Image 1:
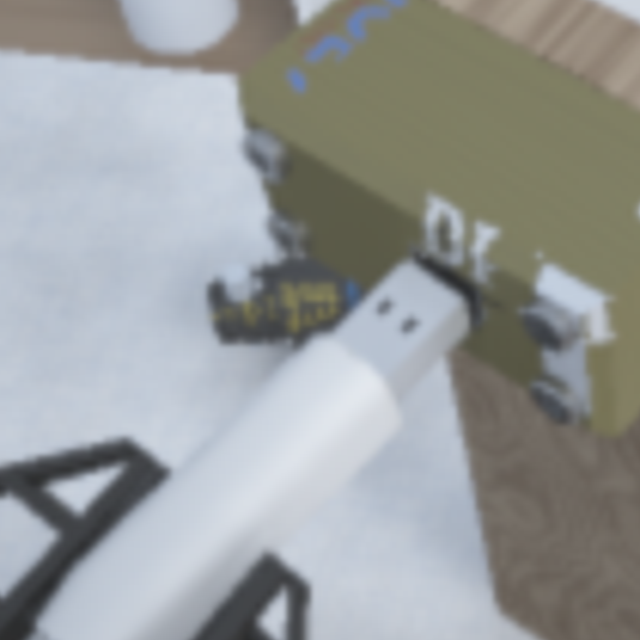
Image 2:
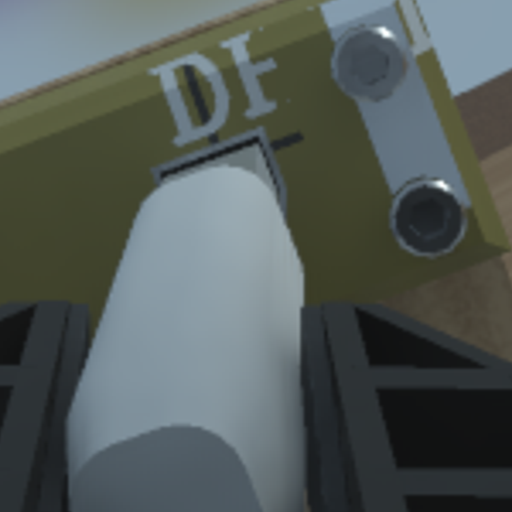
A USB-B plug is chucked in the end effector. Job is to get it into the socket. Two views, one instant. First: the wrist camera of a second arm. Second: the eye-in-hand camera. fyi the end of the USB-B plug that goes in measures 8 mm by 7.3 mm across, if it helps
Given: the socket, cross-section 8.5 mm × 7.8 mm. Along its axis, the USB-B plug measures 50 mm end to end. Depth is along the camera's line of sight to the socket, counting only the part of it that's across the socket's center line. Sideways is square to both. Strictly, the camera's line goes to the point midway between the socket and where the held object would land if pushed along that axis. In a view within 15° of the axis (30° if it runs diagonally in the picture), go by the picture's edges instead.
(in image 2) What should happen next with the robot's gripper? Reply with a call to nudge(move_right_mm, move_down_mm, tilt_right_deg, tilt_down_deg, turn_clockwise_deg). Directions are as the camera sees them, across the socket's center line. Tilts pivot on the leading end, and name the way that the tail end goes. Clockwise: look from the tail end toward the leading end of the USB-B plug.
nudge(-0.1, 0.0, 2, -7, 0)
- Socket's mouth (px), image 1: [448, 290]
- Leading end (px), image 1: [443, 297]
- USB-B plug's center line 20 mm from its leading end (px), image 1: [305, 434]
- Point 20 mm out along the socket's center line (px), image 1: [317, 422]
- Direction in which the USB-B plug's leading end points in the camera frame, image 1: [0.64, -0.68, 0.35]
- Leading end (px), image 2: [227, 202]
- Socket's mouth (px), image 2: [226, 200]
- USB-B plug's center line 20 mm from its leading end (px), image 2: [212, 295]
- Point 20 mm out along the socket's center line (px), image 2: [219, 256]
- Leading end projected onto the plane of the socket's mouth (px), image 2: [228, 200]
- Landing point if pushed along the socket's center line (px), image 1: [449, 291]
